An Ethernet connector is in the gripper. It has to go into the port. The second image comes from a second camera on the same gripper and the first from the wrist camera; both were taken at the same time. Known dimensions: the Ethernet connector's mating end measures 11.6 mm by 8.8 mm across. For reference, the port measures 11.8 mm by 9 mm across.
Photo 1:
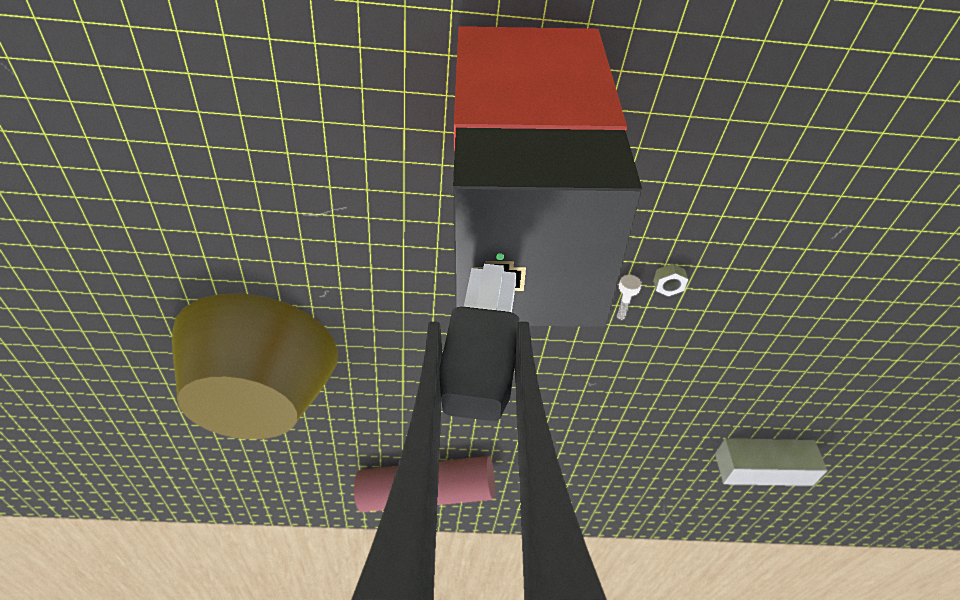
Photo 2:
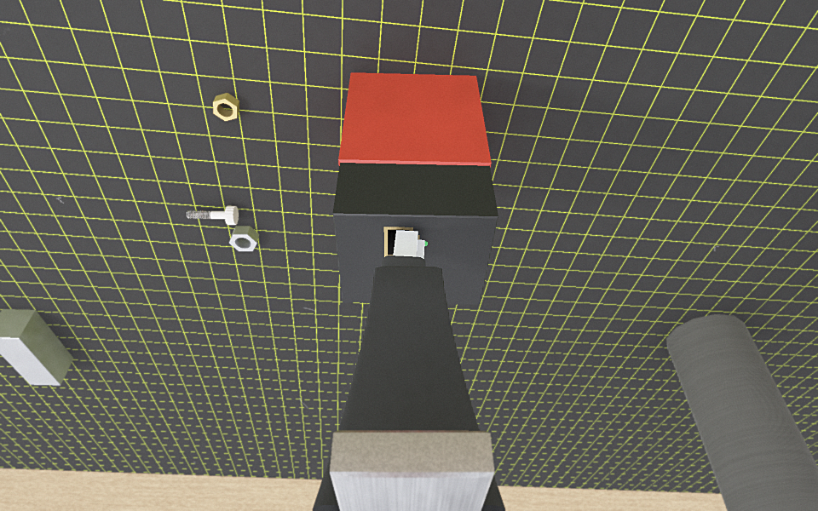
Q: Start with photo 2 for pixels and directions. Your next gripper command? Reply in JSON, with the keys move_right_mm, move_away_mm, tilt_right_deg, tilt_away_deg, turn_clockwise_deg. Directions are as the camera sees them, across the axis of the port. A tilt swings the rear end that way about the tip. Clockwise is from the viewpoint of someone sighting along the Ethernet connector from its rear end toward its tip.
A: {"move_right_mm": -2.8, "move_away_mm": 1.5, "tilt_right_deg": 4, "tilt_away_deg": 8, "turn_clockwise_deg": 1}
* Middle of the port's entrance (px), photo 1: [498, 278]
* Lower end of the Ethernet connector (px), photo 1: [493, 278]
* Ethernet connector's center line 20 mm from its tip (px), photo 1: [482, 339]
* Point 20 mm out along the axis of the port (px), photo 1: [500, 337]
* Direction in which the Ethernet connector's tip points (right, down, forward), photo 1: [0.14, -0.77, 0.62]
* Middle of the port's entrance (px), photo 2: [398, 242]
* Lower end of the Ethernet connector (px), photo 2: [407, 245]
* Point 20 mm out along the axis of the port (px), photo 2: [397, 292]
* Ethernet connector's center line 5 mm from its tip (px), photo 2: [406, 255]
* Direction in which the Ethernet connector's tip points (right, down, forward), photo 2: [0.06, -0.63, 0.77]
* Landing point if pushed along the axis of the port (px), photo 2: [407, 239]
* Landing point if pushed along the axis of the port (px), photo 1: [493, 271]
